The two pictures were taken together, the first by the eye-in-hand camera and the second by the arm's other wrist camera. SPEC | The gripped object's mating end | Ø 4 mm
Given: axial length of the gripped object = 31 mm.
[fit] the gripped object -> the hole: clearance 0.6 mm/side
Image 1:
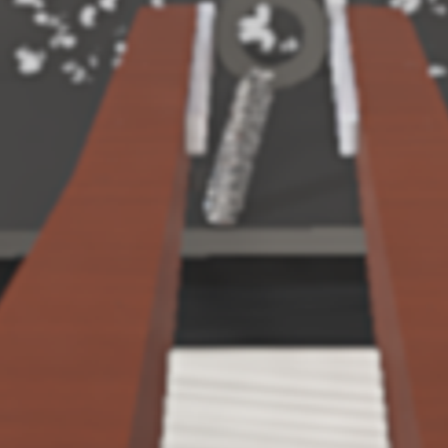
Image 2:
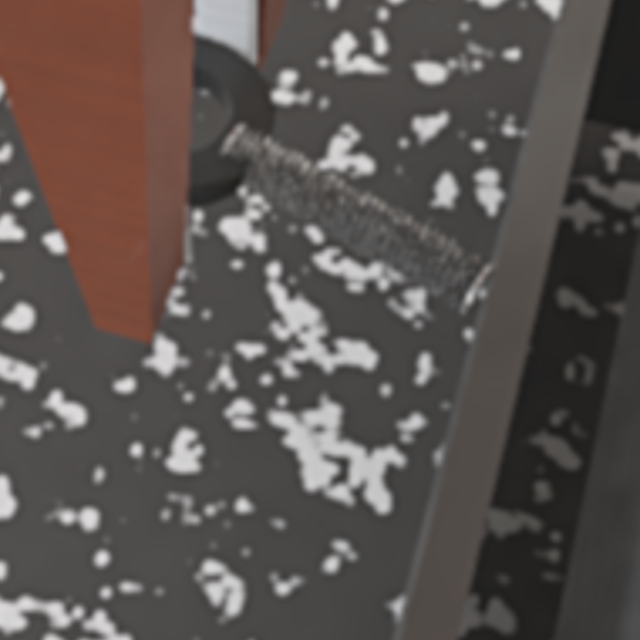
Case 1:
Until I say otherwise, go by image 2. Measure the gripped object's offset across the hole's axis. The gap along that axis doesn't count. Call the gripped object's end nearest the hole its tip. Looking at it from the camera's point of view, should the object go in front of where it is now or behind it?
behind
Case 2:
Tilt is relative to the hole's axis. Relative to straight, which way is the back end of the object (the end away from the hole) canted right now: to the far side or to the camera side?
Far side
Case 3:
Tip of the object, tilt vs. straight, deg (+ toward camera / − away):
4°
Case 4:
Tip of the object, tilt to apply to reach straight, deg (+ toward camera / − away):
-4°
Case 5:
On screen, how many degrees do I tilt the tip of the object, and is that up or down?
16°, up
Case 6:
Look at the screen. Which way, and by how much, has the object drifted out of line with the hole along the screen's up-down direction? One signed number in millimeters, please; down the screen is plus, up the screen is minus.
-7.5 mm
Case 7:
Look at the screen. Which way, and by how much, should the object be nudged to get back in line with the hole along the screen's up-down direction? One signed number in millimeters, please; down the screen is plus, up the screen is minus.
+7.5 mm
